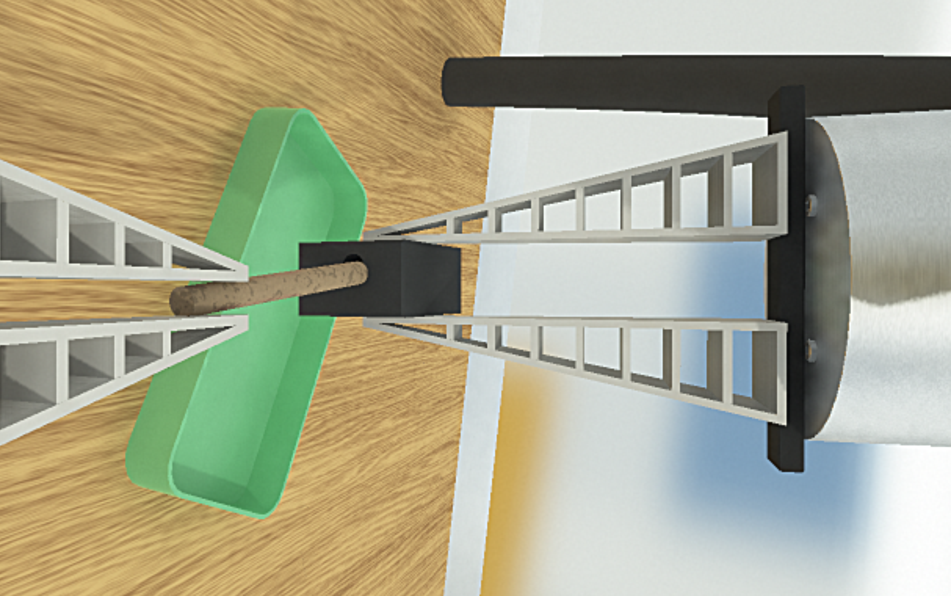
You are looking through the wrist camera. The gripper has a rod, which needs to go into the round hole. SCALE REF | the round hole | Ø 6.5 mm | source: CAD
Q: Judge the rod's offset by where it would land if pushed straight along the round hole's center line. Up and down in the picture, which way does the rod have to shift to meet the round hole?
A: Up
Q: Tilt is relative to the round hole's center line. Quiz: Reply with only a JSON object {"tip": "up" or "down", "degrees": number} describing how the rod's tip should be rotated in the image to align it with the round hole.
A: {"tip": "down", "degrees": 6}
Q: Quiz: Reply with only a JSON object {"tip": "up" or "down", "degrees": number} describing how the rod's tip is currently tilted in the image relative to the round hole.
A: {"tip": "up", "degrees": 6}
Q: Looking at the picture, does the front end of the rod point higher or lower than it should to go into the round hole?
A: higher
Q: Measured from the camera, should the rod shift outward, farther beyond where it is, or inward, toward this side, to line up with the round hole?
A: Outward
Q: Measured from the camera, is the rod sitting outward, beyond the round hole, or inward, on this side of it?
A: Inward
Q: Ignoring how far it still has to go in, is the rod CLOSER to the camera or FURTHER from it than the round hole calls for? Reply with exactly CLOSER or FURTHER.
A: CLOSER
